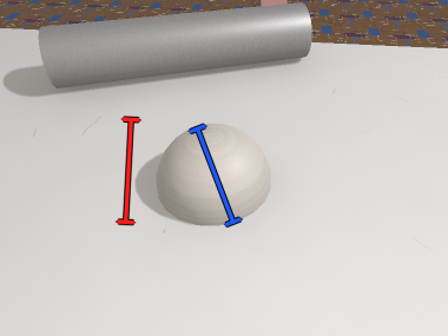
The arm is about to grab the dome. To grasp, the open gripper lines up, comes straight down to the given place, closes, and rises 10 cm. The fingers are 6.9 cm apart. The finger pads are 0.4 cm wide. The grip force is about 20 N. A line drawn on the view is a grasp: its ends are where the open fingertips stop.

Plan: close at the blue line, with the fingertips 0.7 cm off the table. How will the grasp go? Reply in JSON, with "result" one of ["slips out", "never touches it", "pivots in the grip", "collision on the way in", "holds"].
{"result": "holds"}
